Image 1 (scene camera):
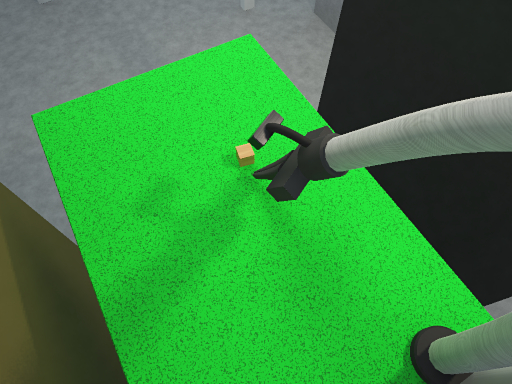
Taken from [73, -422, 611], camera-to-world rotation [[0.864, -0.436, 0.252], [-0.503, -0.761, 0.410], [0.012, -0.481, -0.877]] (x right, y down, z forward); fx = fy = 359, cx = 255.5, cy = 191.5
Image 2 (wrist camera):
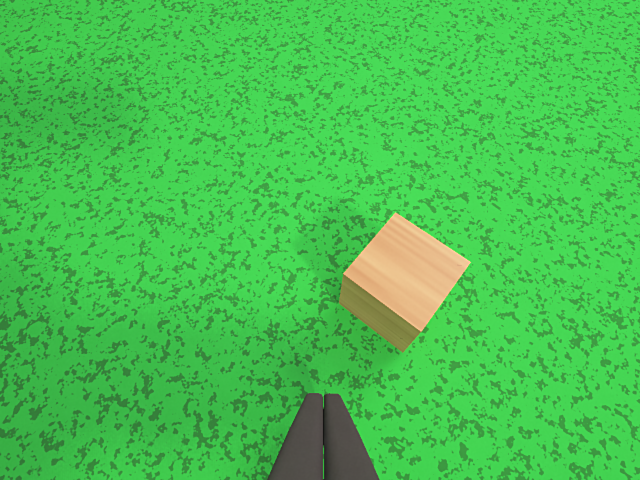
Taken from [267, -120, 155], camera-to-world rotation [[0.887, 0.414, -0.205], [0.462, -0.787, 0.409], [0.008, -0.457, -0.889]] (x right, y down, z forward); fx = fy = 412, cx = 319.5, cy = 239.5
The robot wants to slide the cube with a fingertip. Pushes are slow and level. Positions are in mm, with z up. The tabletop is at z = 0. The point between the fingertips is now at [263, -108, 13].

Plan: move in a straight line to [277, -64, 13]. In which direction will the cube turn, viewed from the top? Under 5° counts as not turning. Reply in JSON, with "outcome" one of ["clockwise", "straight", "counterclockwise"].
{"outcome": "counterclockwise"}
